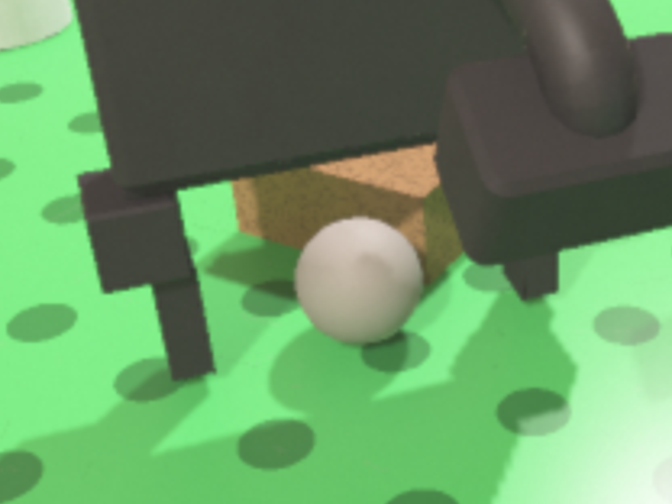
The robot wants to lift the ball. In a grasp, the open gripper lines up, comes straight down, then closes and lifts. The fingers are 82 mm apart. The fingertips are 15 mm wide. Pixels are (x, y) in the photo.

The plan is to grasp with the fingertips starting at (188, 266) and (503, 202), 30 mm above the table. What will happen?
It slips out of the fingers as they lift.
